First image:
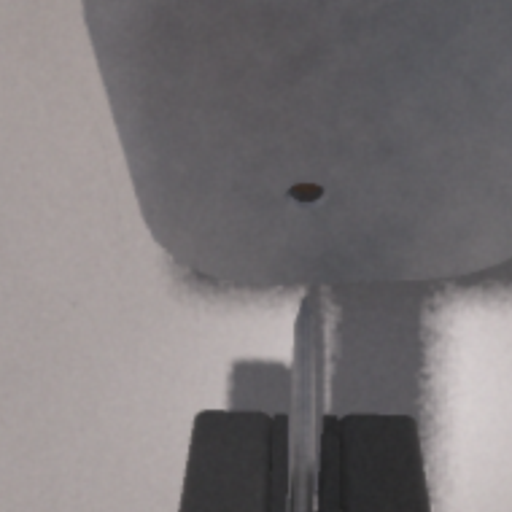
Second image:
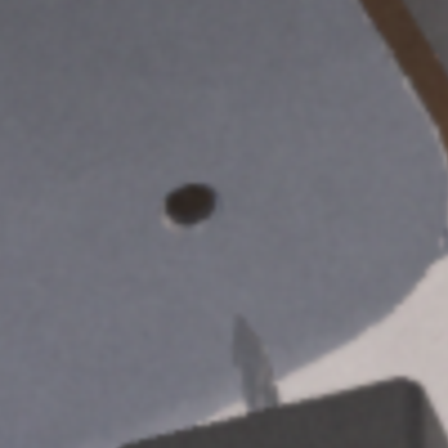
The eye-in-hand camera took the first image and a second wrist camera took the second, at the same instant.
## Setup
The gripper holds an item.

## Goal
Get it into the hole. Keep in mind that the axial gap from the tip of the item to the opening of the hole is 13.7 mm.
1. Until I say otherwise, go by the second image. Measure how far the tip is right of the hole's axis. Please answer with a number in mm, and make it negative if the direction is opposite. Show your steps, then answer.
Tip at (238, 315), hole at (191, 209)
Gap along the axis ≈ 13.7 mm
Pushed straight in, it lands at (206, 203)
Its miss has a component of 15.8 px right
Scale that way ≈ 12.85 px/mm
Offset = 15.8 / 12.85 = 1.2 mm
Answer: 1.2

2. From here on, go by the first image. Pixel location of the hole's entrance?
(306, 196)

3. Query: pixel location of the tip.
(304, 297)

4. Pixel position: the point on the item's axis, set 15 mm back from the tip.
(303, 410)

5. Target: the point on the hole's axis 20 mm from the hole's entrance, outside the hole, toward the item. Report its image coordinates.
(304, 338)

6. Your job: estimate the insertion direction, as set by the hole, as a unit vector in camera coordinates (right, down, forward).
[0.04, -0.88, 0.48]

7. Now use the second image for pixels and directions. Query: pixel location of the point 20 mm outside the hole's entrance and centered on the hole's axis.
(238, 379)

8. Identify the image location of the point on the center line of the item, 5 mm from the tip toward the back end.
(250, 360)

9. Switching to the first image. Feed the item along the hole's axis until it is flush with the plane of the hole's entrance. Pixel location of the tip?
(305, 202)

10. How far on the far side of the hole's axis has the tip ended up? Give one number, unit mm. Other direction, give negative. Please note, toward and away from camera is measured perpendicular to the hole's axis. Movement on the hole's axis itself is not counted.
1.3

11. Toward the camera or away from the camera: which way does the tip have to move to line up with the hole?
Toward
